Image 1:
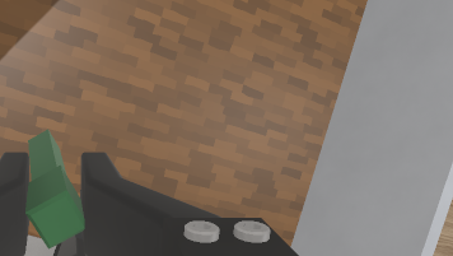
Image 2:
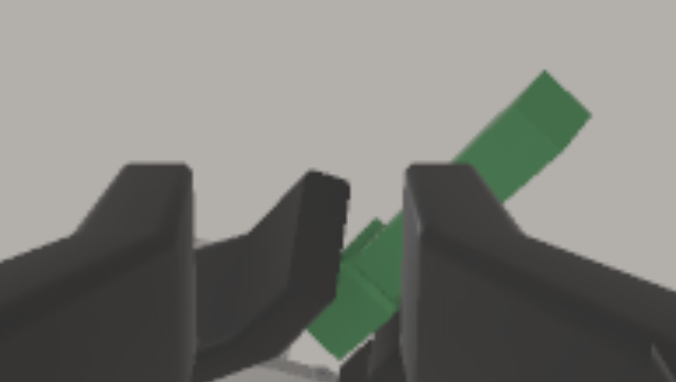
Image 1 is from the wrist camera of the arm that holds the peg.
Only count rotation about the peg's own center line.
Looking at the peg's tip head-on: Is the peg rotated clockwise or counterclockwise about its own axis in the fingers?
clockwise
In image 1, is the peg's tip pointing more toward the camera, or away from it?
away
